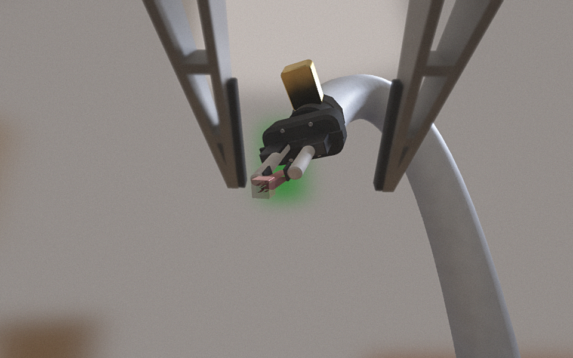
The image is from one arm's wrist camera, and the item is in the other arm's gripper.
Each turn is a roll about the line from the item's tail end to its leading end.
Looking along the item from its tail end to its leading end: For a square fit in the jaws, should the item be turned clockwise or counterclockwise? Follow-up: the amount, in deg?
Clockwise, 11.6°

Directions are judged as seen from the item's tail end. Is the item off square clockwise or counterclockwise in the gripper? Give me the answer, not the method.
Counterclockwise

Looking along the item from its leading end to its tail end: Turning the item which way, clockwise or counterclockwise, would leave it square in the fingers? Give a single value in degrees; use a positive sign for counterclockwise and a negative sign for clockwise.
11.6
